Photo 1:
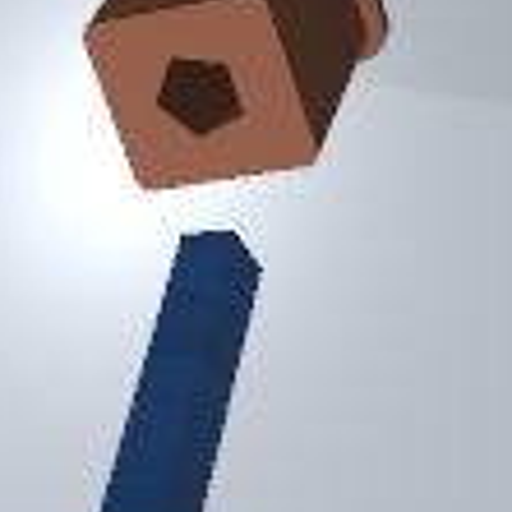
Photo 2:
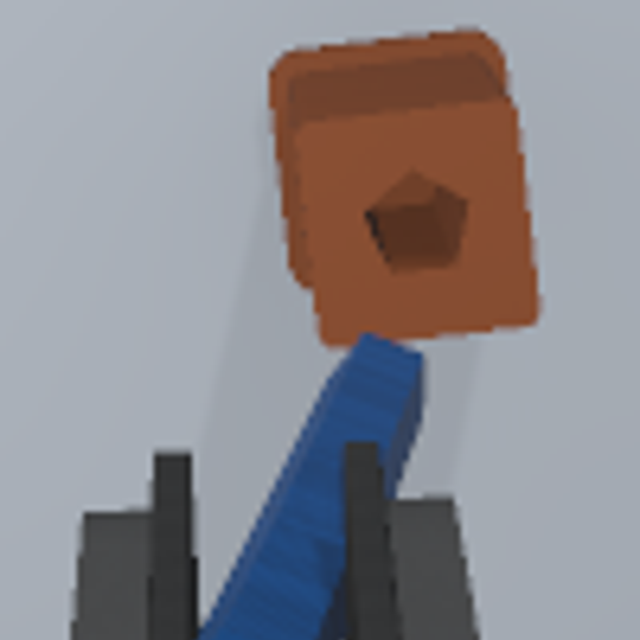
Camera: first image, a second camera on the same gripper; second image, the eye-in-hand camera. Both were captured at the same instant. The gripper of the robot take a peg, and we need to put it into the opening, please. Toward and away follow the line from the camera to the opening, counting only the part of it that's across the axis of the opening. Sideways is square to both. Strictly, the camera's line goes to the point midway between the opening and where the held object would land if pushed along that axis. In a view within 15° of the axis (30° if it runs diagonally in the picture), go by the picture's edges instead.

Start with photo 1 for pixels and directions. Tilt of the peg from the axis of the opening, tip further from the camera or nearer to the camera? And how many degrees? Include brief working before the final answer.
Tip at [216, 259]
30 mm back along its center line: [148, 510]
If it were straight, that would be at [125, 458]
The difference has a component of 39.3 px further from the camera
At about 9.4 px/mm, that's 39.3 / 9.4 = 4.2 mm
Its back end leans asin(4.2 / 30) = 8° that way, so its tip points nearer to the camera
Answer: Nearer, 8°

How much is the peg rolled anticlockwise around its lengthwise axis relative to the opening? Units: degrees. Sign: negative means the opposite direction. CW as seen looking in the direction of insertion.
+11

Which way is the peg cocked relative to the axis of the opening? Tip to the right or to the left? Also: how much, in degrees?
Left, 7°
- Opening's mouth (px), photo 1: [199, 95]
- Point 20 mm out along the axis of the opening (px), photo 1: [146, 193]
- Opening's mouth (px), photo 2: [418, 224]
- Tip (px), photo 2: [380, 382]
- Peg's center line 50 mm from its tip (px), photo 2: [275, 628]
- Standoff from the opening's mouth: 24.7 mm
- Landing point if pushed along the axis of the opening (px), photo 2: [364, 305]
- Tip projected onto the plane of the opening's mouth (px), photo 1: [275, 132]

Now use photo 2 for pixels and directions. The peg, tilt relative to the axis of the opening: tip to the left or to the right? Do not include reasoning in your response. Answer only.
Right

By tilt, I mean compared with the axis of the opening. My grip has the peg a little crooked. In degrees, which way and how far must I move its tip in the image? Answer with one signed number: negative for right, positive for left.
11°
